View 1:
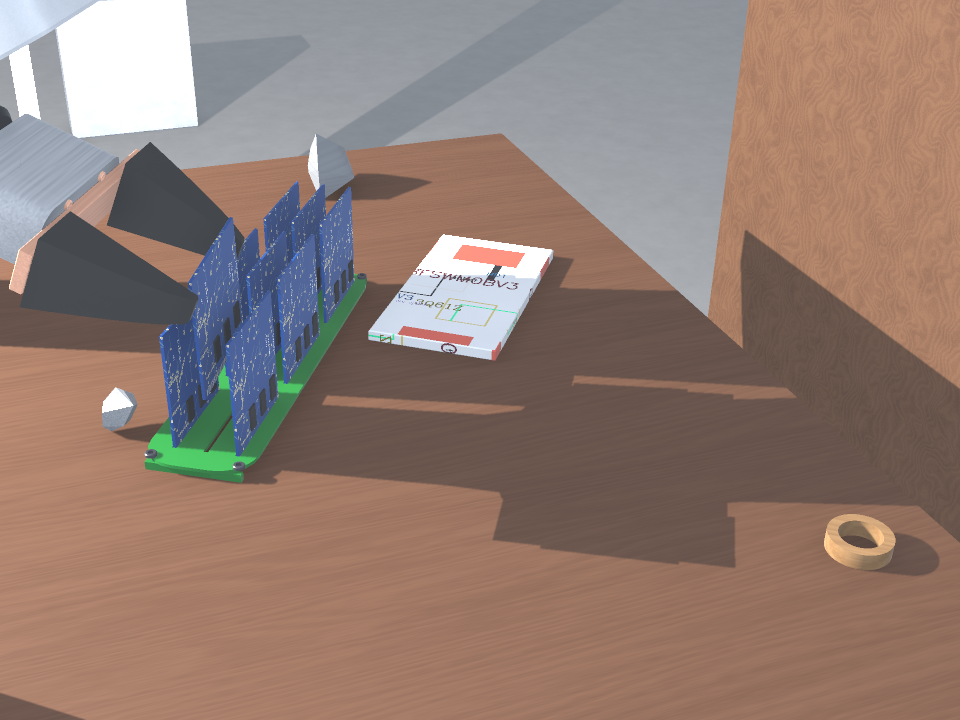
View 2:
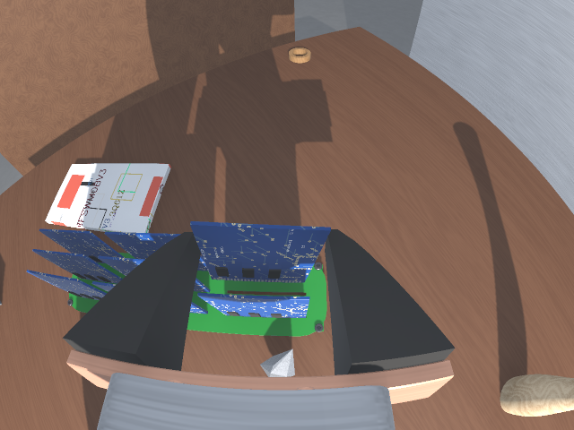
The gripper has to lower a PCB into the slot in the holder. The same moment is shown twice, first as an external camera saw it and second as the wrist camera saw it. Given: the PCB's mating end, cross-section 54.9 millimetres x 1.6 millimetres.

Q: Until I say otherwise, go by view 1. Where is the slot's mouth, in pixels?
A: [227, 420]
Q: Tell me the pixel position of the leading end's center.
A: [223, 364]
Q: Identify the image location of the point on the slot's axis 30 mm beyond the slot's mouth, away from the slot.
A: [222, 368]
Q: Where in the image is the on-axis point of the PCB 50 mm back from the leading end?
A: [214, 278]
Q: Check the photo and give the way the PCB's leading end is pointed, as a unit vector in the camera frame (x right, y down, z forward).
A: [-0.04, 0.78, 0.62]
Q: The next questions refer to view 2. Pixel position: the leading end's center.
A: [258, 280]
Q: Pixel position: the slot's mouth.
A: [266, 293]
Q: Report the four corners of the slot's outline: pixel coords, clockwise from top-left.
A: [226, 290], [306, 292], [306, 295], [226, 293]
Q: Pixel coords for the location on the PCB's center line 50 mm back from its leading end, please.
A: [259, 244]
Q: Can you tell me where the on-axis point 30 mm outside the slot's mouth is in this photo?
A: [260, 281]
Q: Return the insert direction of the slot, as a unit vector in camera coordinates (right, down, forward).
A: [0.03, 0.48, 0.88]
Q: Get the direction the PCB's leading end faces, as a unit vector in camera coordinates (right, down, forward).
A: [-0.10, 0.52, 0.85]
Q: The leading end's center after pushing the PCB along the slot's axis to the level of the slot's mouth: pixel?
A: [263, 292]
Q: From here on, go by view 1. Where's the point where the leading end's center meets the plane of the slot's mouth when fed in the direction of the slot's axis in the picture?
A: [229, 419]
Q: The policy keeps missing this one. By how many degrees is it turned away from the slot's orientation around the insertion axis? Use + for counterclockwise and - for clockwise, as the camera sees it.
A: 1.8°
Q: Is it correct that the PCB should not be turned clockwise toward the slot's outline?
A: No
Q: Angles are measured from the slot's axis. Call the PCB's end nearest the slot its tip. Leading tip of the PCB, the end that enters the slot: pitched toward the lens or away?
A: Away
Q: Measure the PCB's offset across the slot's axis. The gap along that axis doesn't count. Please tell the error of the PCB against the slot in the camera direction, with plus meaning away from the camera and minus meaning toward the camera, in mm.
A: +1.2 mm
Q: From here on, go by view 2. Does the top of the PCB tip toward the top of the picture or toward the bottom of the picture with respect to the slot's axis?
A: Up
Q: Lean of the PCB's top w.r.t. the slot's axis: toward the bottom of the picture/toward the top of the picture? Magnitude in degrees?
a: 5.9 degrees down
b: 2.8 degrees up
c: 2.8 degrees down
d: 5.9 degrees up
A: b
